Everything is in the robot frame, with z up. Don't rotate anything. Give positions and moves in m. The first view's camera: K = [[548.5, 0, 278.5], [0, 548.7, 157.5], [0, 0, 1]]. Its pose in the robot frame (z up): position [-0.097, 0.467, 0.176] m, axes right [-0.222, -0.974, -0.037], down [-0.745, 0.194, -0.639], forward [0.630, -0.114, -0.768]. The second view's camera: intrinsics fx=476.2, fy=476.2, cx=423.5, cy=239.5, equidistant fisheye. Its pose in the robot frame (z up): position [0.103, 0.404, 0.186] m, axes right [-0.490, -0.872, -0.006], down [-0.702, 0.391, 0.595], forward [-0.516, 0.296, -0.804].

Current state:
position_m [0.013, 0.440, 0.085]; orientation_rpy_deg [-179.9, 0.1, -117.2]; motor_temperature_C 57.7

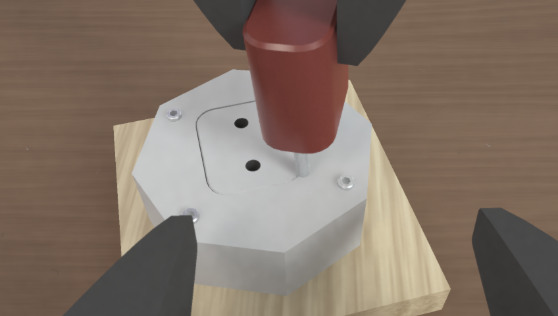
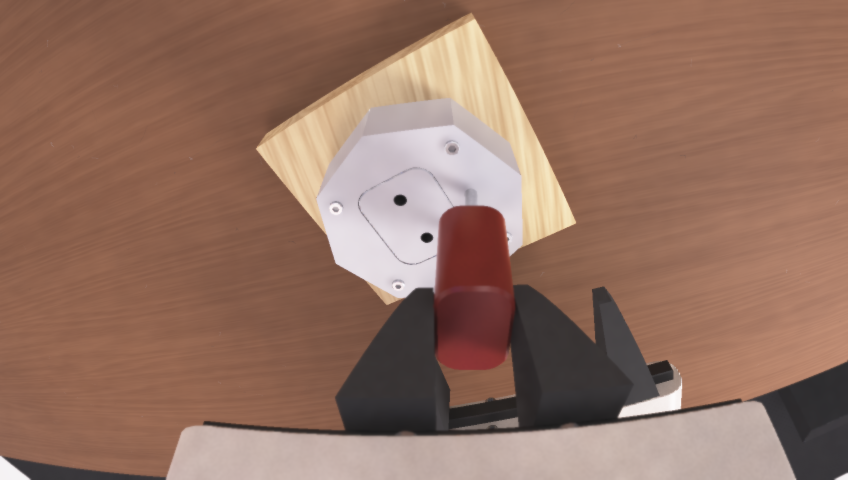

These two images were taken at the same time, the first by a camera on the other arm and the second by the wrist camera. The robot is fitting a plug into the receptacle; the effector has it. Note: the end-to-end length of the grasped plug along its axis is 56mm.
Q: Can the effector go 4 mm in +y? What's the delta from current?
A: [0.000, 0.004, 0.000]
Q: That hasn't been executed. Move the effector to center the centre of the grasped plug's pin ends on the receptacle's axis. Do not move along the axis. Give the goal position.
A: [0.021, 0.459, 0.085]
